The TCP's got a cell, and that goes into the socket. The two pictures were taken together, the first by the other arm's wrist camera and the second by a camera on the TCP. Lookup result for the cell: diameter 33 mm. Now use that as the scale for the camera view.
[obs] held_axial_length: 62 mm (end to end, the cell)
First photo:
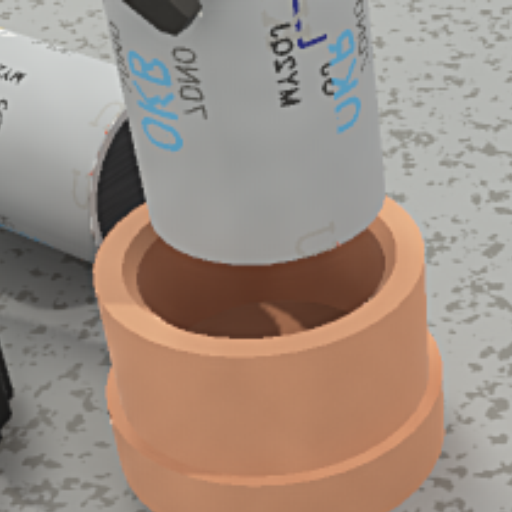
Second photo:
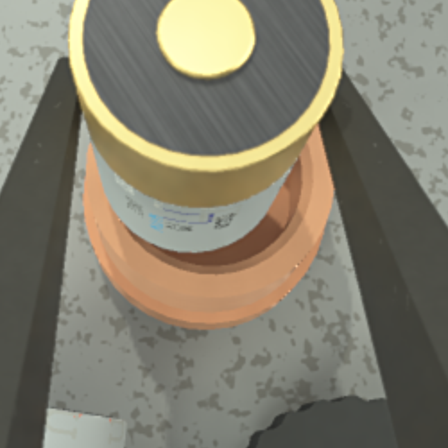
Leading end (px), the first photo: (268, 201)
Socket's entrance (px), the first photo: (260, 256)
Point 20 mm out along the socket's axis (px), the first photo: (243, 127)
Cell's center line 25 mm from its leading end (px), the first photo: (241, 28)
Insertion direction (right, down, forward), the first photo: [0.00, 0.70, 0.72]
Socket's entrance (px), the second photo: (209, 168)
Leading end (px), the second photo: (189, 159)
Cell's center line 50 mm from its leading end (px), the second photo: (201, 65)
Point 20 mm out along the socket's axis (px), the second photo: (215, 136)
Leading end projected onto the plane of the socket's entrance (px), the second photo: (188, 169)
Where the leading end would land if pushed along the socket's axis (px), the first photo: (273, 241)
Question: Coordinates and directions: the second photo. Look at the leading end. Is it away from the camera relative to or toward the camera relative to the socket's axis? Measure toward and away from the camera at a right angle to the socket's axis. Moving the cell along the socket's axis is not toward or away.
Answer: Toward
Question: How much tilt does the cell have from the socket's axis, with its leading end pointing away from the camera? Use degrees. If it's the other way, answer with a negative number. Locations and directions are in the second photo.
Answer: +2.0
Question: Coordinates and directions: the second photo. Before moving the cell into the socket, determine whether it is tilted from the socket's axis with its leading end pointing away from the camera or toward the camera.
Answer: Away
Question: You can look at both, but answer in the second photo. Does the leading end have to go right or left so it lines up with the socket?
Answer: Right
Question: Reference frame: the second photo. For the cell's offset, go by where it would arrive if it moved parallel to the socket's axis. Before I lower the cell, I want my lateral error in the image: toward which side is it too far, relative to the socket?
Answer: The left.
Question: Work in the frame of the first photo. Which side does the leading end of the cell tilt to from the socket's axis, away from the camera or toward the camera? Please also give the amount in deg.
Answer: Toward, 1.2 deg
